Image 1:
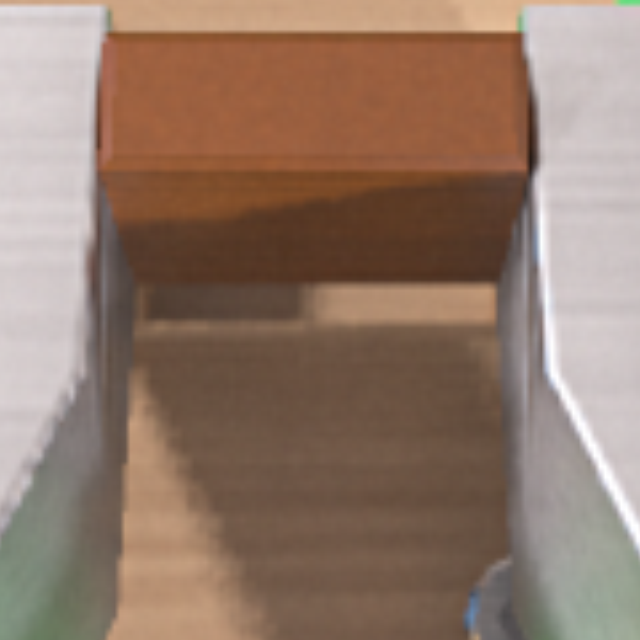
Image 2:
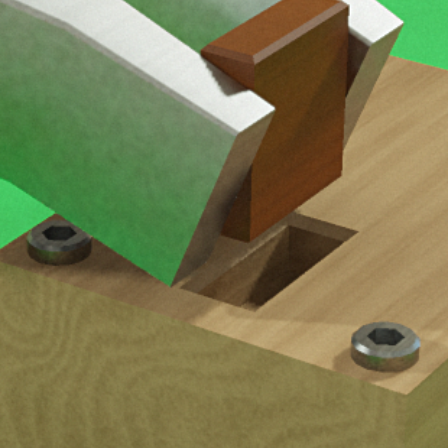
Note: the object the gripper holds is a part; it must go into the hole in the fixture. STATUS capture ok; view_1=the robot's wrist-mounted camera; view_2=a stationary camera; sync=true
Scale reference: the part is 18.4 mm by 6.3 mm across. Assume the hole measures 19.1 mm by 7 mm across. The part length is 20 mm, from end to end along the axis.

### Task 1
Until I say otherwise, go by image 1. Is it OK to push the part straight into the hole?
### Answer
Yes. It's lined up and straight, so push it straight in.
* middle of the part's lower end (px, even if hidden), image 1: (316, 228)
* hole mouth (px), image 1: (320, 255)
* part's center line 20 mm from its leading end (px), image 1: (314, 100)
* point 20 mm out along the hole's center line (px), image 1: (321, 138)
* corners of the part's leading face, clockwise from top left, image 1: (149, 180), (484, 180), (486, 277), (147, 277)
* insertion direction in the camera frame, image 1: [0.00, 0.26, 0.96]
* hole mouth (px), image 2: (270, 259)
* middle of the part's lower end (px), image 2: (271, 205)
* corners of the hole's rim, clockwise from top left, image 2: (193, 286), (289, 216), (345, 232), (251, 304)
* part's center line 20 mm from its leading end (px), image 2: (276, 26)
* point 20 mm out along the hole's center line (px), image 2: (275, 84)
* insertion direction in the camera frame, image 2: [0.00, 0.85, 0.52]
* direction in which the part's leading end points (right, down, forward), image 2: [0.00, 0.85, 0.52]
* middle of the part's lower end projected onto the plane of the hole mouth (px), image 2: (269, 257)
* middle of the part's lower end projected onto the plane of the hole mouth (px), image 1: (316, 260)

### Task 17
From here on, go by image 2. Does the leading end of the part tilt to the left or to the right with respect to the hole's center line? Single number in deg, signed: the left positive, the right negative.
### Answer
0
